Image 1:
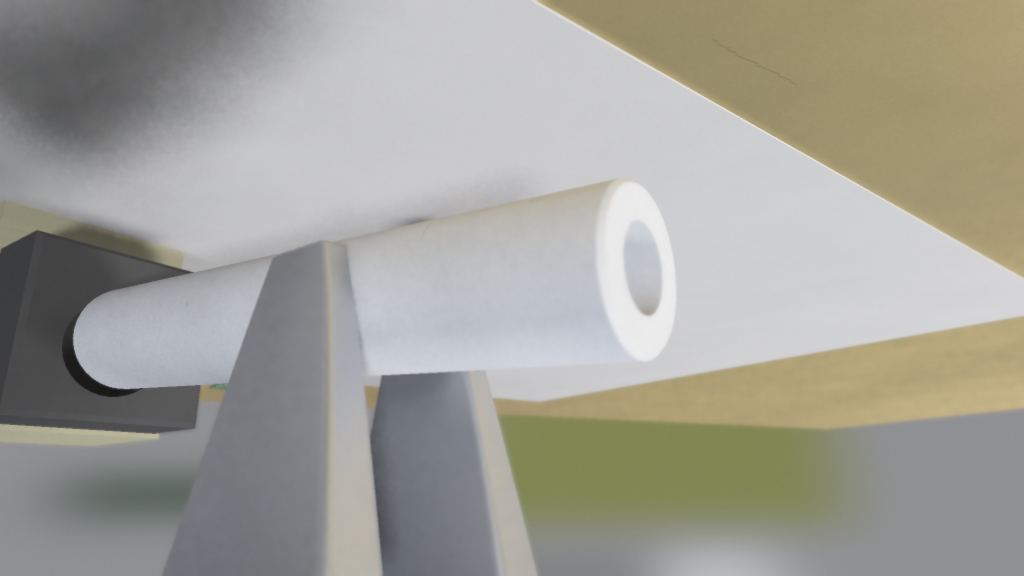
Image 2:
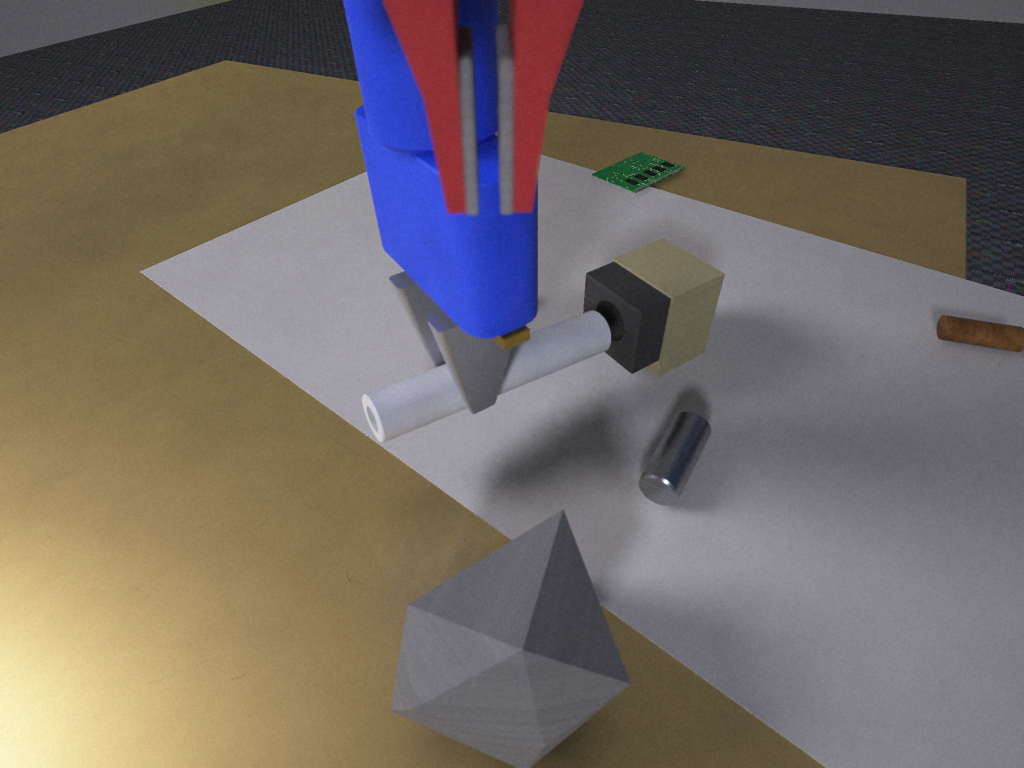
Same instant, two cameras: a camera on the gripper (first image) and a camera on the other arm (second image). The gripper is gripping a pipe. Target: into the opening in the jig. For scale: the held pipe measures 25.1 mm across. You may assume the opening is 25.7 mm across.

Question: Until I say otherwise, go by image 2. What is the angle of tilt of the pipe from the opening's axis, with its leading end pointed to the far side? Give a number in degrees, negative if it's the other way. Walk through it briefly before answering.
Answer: If it were straight, the pipe would be seen about 58° from end-on
It's seen about 55° from end-on
Its rear end leans 58 - 55 = 3° to the near side, so its leading end points to the far side
Answer: 3
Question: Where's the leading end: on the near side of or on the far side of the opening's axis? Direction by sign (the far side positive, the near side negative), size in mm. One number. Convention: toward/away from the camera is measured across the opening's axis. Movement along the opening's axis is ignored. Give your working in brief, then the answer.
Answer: Image 2: leading end at (596,331), opening at (609,320)
Image 1: leading end at (128,338), opening at (116,348)
Let g be the gap along the axis, d the offset away from image 2's camera, and s the offset downward in image 2
s ≈ 2.4 mm
In image 2 it looks 9.2 mm out along the axis: 0.83 g + 0.56 d = 9.2
In image 1 it looks 3.2 mm out along the axis: 0.45 g + 0.83 d - 0.33 s = 3.2
Solving: g = 12.4 mm, d = -1.9 mm
Answer: -1.9
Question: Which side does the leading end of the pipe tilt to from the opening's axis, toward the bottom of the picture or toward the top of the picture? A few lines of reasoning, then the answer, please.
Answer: Leading end at (596,331)
50 mm back along its center line: (525,359)
If it were straight, that would be at (525,364)
The difference has a component of 4.9 px toward the top of the picture
At about 1.83 px/mm, that's 4.9 / 1.83 = 2.7 mm
Its rear end leans asin(2.7 / 50) = 3° that way, so its leading end points toward the bottom of the picture
Answer: down
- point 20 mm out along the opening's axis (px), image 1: (156,337)
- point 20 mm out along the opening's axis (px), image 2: (583,333)
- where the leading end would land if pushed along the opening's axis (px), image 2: (613,323)
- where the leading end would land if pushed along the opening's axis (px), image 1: (104,345)
